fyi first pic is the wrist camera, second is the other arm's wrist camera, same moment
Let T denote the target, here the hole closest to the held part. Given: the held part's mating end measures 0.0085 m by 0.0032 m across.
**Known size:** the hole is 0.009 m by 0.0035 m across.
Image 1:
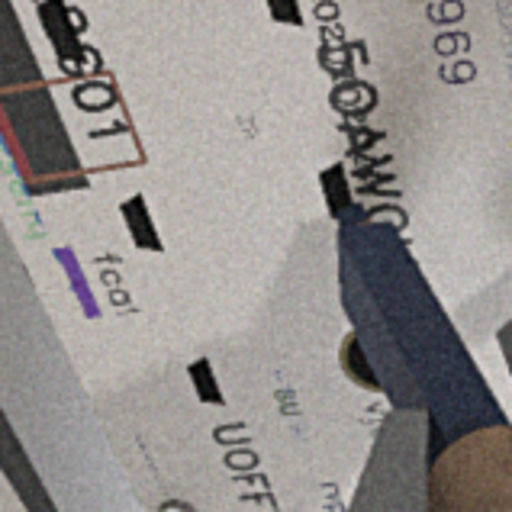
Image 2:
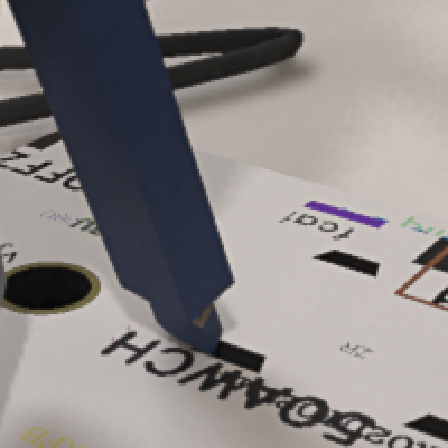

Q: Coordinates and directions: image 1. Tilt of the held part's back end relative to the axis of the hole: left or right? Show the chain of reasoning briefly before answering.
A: Tip at (347, 228)
50 mm back along its center line: (481, 479)
If it were straight, that would be at (305, 500)
The difference has a component of 170.5 px right
At about 10.01 px/mm, that's 170.5 / 10.01 = 17.0 mm
Its back end leans asin(17.0 / 50) = 20° that way, so its tip points left
Final answer: right

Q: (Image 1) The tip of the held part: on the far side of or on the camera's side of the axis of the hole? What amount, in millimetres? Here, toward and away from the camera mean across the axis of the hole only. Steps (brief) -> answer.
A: Image 1: tip at (347, 228), hole at (337, 193)
Image 2: tip at (196, 336), hole at (232, 354)
Let g be the gap along the axis, d the offset away from image 1's camera, and s the offset to the right in image 1
s ≈ 2.0 mm
In image 1 it looks 3.9 mm out along the axis: 0.51 g + 0.86 d - 0.01 s = 3.9
In image 2 it looks 1.9 mm out along the axis: 0.85 g + 0.43 d - 0.3 s = 1.9
Solving: g = 0.9 mm, d = 4.0 mm
Final answer: far side, 4.0 mm

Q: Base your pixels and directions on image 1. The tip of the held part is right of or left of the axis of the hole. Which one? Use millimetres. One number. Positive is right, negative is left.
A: 2.0

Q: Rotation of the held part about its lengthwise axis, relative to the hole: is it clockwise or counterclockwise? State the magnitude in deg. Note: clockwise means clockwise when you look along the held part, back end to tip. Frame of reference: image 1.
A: clockwise, 12 deg

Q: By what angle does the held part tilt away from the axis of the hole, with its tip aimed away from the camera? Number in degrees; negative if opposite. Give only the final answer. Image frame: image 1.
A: 5

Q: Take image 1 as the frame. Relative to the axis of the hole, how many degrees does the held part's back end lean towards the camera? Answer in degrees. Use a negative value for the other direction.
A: 5
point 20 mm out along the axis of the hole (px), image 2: (235, 186)
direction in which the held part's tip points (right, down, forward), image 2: [0.20, 0.71, 0.67]
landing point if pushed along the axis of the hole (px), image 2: (196, 342)
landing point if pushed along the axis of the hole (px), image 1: (348, 225)

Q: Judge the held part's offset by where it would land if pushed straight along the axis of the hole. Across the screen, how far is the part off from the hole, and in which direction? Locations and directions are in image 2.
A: 4.0 mm to the left
